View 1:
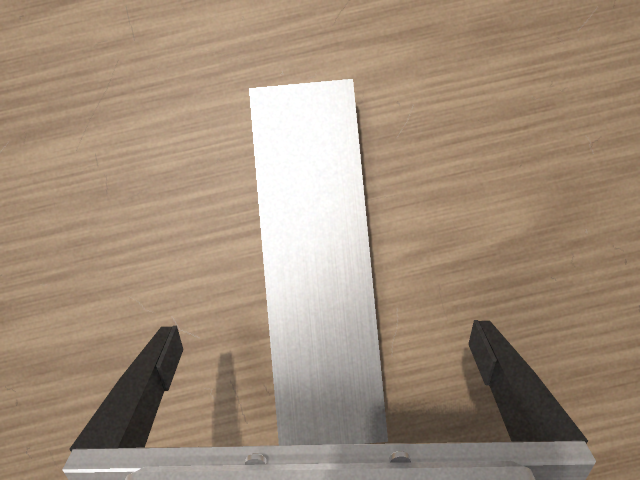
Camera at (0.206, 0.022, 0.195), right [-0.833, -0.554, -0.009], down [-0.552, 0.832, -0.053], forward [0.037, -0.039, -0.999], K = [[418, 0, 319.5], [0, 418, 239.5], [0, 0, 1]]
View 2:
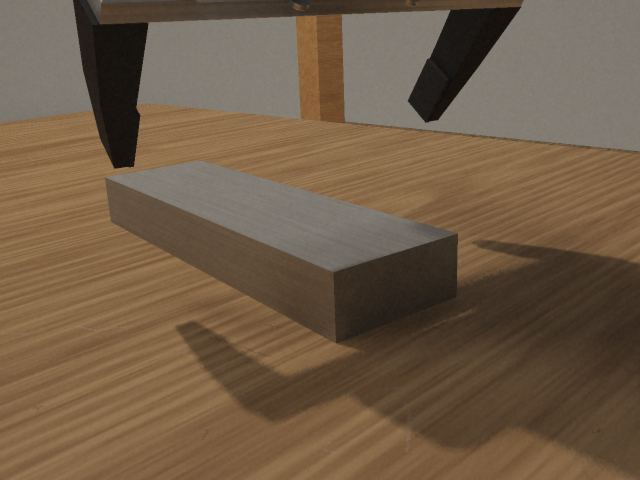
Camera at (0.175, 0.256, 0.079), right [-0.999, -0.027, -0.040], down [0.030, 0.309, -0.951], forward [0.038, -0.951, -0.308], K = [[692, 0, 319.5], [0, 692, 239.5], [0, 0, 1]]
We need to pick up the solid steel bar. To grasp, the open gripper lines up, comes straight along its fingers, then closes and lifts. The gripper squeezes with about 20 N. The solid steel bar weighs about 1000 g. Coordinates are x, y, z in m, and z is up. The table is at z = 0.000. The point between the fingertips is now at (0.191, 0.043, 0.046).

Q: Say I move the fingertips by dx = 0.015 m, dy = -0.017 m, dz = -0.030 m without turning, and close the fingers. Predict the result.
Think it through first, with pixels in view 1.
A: Open fingertips: (198, 270) and (437, 265)
Their height above the table: 0.016 m
Way in: clear.
The fingers overlap it by 0.008 m from their tips.
Width at the pads: 0.045 m
Once gripped, the pads press on it about 5° from head-on.
Weight: about 1000 g
Center of mass: (317, 260)
The pads can hold that.
Answer: It's held firmly, and lifts cleanly.
